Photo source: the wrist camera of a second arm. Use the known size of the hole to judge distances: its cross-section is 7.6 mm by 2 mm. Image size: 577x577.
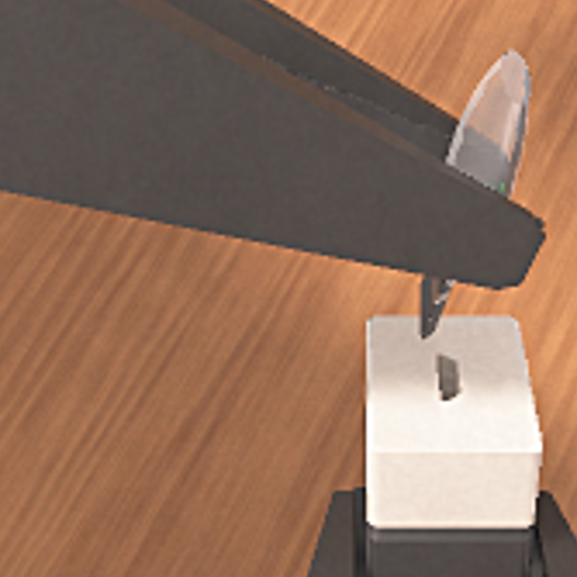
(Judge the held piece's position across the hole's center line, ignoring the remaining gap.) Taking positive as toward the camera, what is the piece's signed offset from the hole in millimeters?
-5.4 mm
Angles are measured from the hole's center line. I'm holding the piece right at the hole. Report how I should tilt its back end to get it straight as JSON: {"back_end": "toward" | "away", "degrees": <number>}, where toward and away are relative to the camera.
{"back_end": "away", "degrees": 15}
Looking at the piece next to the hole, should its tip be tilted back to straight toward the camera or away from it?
Its tip should be tilted back toward the camera.
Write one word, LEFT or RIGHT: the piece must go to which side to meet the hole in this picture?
RIGHT
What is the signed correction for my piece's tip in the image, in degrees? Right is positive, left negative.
12°
